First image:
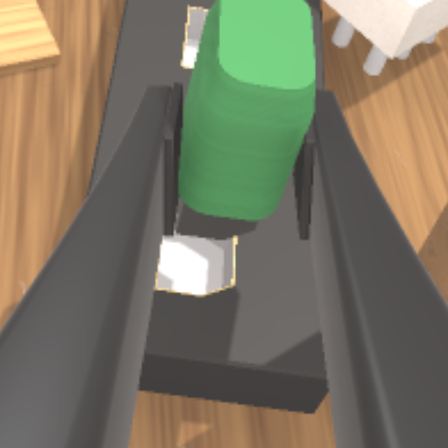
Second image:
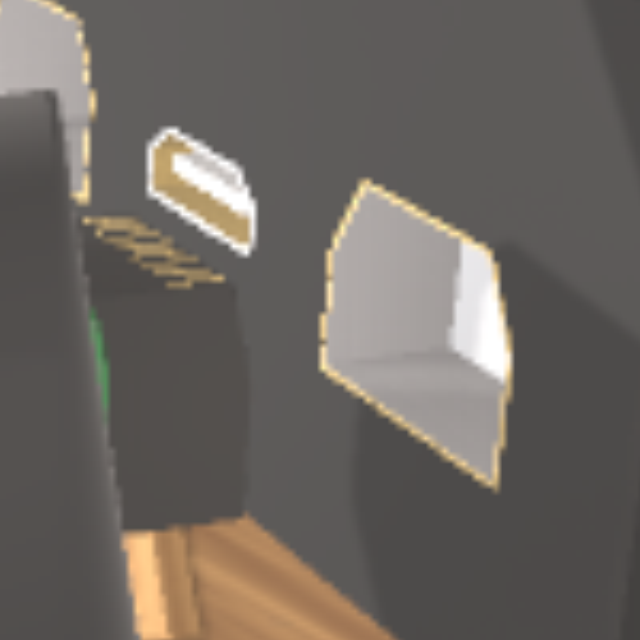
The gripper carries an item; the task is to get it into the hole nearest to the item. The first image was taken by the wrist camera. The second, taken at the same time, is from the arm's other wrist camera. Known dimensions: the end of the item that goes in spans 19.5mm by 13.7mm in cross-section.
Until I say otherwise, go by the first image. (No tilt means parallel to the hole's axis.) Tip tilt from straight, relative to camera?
2.3° toward the camera.
